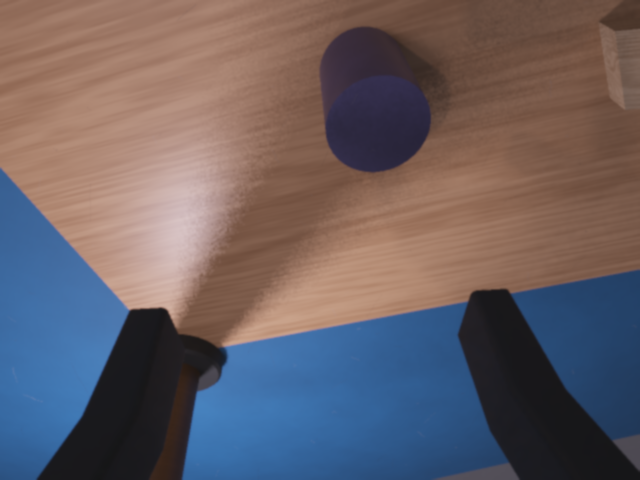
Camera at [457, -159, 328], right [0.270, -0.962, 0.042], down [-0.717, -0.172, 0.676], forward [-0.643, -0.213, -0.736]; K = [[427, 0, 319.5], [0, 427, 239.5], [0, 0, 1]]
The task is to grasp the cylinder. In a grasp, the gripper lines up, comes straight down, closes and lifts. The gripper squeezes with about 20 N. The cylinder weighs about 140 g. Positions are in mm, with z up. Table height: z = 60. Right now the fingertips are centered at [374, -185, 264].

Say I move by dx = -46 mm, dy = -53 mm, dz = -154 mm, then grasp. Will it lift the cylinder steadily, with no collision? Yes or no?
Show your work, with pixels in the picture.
Open fingertips: [315, 175] and [431, 169]
Their height above the table: 49 mm
Way in: clear.
Between the pads: nothing. They close 6 mm to the side of it.
Answer: No

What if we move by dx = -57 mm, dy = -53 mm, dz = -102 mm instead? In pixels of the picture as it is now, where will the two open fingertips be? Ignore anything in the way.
[311, 246] and [444, 238]

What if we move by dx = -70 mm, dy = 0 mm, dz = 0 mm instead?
[166, 446] and [367, 435]

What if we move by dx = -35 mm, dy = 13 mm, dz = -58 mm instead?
[168, 254] and [348, 245]

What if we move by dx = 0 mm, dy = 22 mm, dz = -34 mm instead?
[124, 226] and [365, 214]
